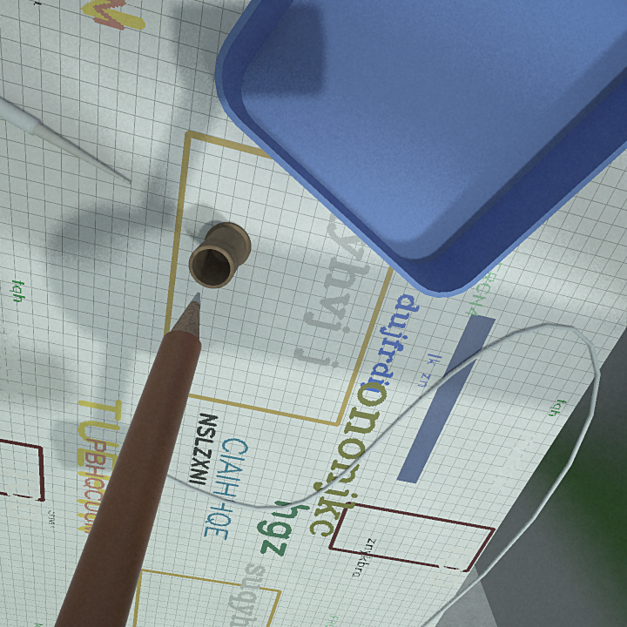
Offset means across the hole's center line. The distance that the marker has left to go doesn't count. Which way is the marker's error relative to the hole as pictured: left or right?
Right
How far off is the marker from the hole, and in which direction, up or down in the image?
2 mm down
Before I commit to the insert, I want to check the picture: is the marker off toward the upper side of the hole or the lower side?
It's off toward the lower side in the picture.
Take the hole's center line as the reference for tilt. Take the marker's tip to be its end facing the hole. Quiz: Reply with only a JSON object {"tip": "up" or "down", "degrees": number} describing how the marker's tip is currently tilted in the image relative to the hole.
{"tip": "up", "degrees": 19.0}
